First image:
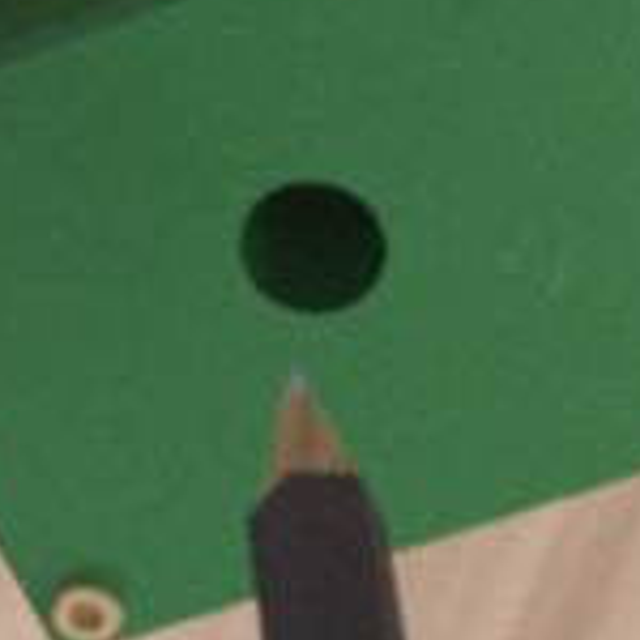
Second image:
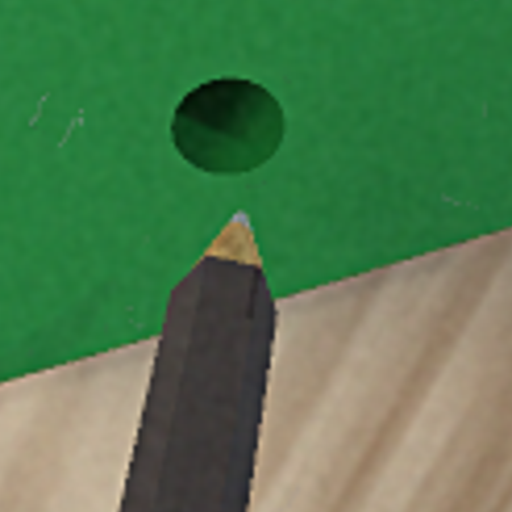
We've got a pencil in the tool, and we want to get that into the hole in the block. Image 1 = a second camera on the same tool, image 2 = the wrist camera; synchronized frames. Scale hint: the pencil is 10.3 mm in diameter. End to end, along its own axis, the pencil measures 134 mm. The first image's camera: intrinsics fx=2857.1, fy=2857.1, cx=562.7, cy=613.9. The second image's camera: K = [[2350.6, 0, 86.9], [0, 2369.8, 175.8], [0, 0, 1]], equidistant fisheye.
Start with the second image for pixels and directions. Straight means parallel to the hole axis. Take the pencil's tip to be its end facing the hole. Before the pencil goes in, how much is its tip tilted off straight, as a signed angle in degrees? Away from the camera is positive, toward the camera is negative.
+9°
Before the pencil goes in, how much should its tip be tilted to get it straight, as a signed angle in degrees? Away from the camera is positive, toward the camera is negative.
-9°
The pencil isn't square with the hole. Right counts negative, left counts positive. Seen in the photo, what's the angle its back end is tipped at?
8°
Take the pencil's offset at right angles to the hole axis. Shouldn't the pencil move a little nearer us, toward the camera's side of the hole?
No
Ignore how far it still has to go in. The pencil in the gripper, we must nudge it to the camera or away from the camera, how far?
Away from the camera, 1.5 mm.
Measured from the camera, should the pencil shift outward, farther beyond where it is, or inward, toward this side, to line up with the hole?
Outward
